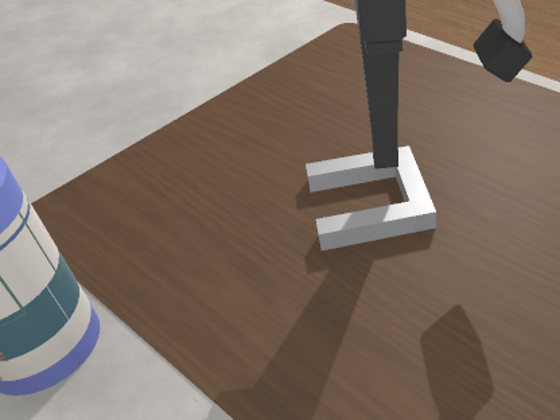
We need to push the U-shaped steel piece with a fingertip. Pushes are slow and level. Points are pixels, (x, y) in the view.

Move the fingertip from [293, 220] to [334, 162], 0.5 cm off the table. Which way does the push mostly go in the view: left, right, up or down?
up

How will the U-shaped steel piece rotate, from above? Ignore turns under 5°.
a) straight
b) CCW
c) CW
c
